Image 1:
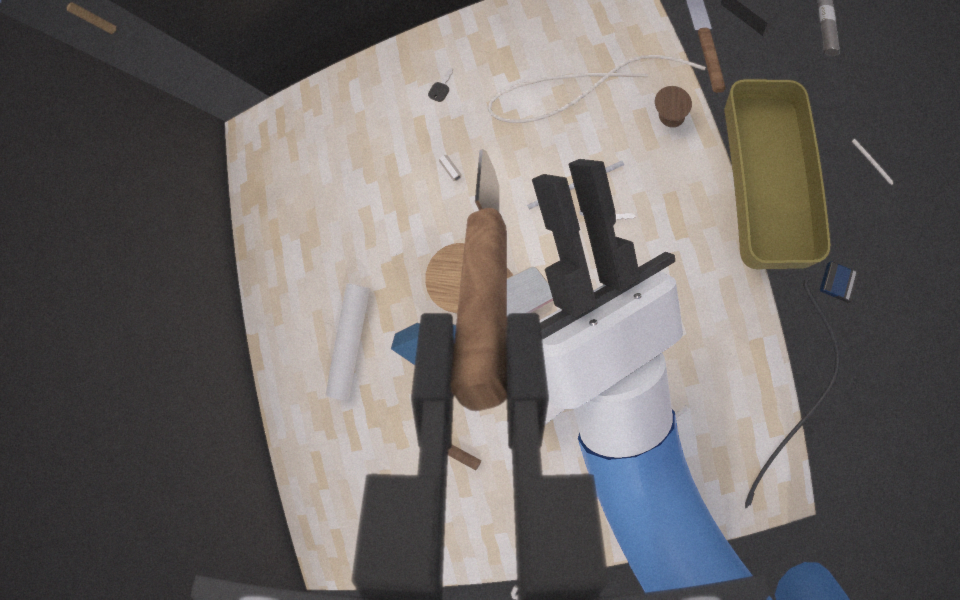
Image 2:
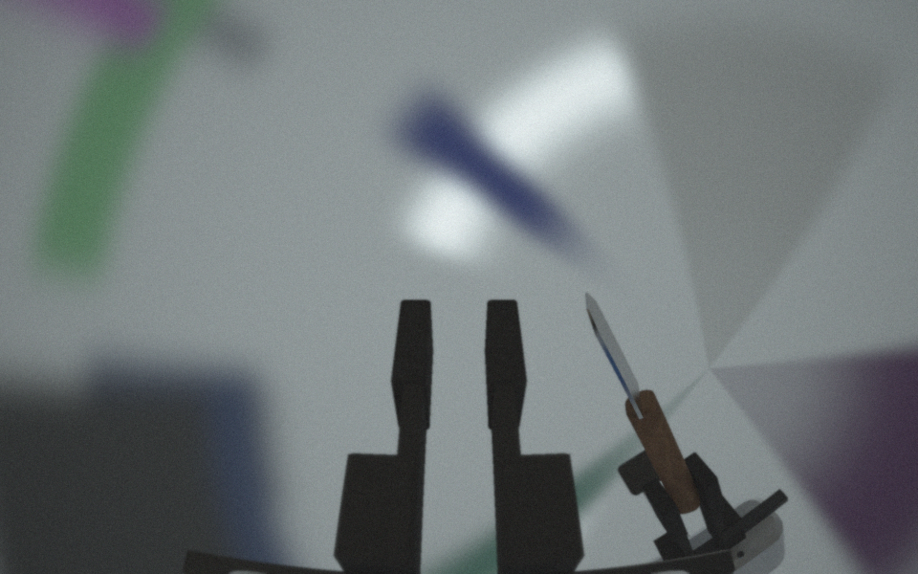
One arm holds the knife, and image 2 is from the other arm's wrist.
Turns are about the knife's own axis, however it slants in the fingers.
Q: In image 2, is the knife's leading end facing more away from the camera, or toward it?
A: toward

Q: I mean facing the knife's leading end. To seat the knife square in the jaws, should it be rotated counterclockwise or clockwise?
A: counterclockwise
